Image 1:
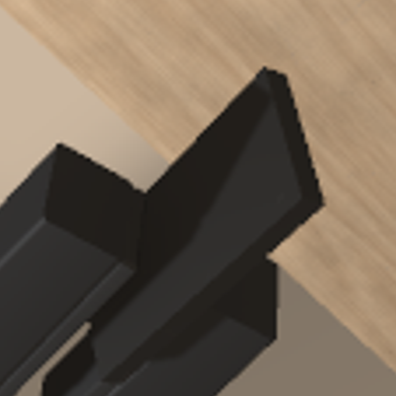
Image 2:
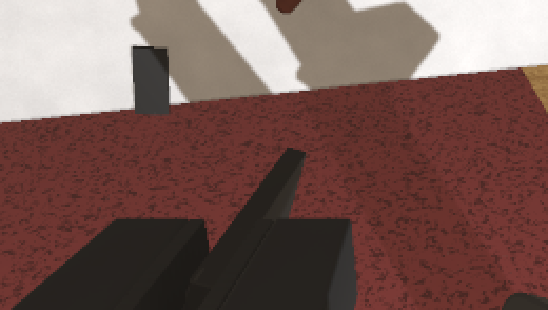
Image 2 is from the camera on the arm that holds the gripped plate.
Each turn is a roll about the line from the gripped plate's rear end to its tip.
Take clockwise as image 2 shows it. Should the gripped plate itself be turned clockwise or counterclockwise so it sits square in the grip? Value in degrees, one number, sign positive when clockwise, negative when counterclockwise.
-20
